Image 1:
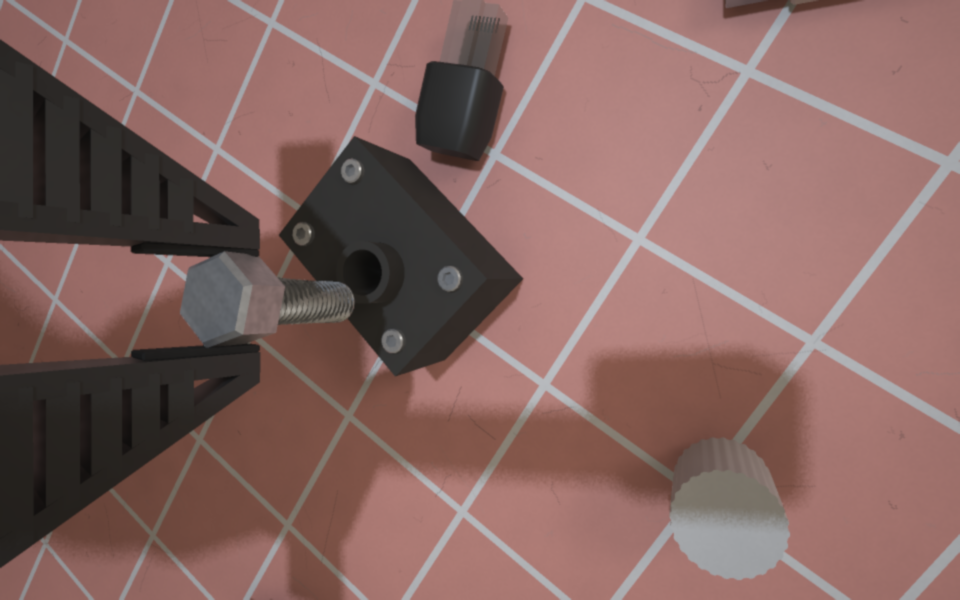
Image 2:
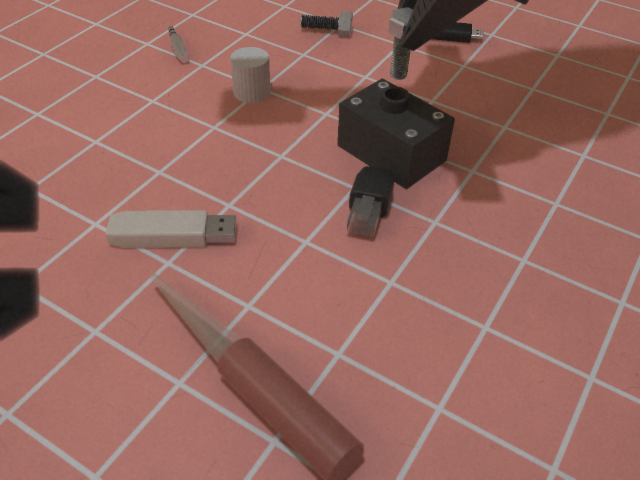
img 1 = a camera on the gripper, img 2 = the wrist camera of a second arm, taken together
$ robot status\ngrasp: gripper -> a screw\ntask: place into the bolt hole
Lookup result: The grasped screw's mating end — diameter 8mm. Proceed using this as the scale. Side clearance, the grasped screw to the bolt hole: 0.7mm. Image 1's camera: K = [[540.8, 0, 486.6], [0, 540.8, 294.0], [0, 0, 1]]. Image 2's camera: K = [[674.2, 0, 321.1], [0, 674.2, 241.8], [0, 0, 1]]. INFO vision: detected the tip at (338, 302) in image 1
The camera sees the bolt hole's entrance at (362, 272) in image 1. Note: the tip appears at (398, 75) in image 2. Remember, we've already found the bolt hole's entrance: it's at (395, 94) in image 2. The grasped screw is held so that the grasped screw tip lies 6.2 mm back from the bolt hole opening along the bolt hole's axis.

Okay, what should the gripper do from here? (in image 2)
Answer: Tilt the screw's tail end 3.0 degrees away from the camera, pivoting on its tip. Shift the screw 6.0 mm towards the camera. Then push it straight in.
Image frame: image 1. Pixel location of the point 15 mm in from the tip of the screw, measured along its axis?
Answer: (284, 301)
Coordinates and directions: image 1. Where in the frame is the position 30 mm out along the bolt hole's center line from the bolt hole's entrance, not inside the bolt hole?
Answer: (249, 270)
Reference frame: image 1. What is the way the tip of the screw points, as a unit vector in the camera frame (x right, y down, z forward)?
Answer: [0.36, 0.03, 0.93]
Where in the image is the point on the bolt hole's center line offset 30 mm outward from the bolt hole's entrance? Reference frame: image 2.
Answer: (402, 33)
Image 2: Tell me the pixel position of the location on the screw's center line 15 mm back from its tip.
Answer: (402, 46)
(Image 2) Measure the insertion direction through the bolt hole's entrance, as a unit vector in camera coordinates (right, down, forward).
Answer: [-0.02, 0.68, 0.73]
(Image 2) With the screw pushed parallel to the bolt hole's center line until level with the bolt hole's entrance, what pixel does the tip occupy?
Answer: (397, 86)
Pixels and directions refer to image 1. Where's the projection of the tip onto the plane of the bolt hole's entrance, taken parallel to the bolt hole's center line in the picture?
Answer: (356, 301)
